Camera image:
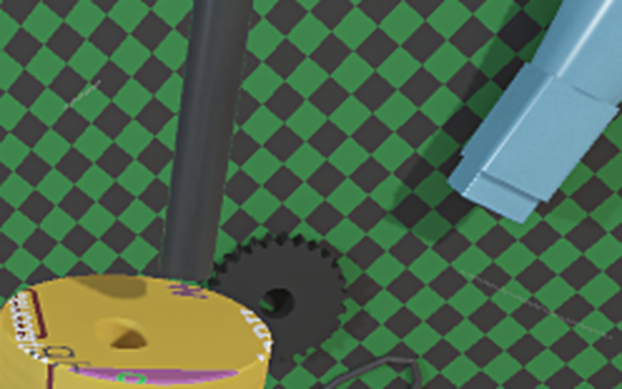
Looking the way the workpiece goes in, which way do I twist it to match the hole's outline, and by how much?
Counterclockwise, 13°
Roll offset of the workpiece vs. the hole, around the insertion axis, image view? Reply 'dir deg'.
cw 13
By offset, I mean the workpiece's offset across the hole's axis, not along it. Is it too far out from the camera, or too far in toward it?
Too far out from the camera, 8 mm.
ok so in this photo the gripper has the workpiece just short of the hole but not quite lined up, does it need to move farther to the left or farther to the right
farther to the left
